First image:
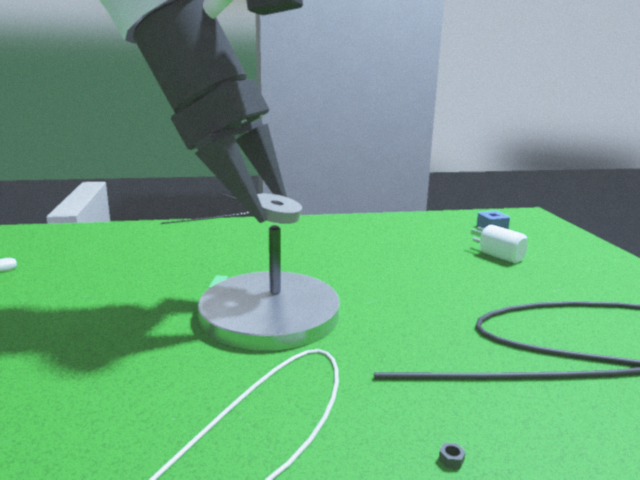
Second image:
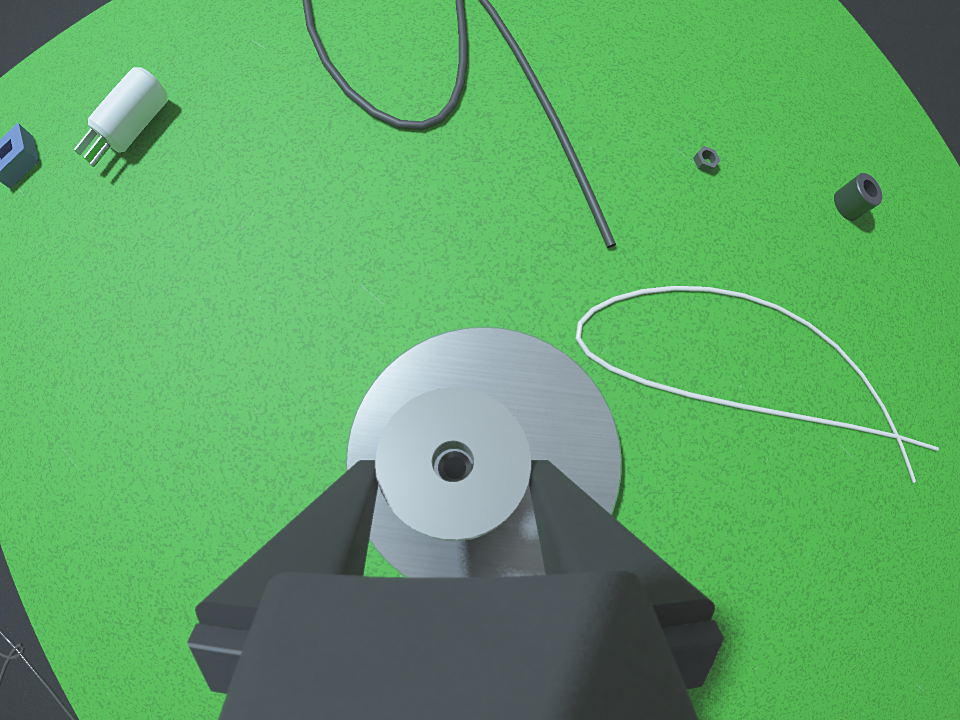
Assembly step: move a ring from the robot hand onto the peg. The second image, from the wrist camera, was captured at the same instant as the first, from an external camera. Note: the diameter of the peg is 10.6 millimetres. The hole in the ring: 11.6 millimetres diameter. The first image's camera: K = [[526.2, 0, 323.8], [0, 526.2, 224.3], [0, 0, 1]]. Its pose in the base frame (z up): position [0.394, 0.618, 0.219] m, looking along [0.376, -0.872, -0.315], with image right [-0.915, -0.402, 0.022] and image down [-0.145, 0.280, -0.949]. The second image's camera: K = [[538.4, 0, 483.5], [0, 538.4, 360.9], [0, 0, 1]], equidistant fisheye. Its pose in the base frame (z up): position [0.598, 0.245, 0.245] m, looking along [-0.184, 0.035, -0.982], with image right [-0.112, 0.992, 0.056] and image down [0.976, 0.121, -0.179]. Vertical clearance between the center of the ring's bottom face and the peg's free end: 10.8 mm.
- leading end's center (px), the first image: (274, 214)
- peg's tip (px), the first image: (274, 226)
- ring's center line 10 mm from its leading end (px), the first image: (277, 203)
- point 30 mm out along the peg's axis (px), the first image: (274, 192)
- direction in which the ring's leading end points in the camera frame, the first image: [-0.22, 0.92, 0.34]
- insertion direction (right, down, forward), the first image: [-0.02, 0.95, 0.31]
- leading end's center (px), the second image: (454, 468)
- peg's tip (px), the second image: (454, 467)
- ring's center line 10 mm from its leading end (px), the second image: (452, 461)
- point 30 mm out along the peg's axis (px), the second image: (455, 469)
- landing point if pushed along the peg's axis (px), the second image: (454, 467)
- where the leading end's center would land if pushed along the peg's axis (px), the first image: (274, 226)
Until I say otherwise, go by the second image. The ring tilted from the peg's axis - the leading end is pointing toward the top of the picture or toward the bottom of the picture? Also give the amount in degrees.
12° down
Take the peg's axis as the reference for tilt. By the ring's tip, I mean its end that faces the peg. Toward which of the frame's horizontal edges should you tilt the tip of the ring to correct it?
Toward the top edge
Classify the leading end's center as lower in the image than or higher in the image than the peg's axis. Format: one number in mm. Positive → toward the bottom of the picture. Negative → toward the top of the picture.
-0.1
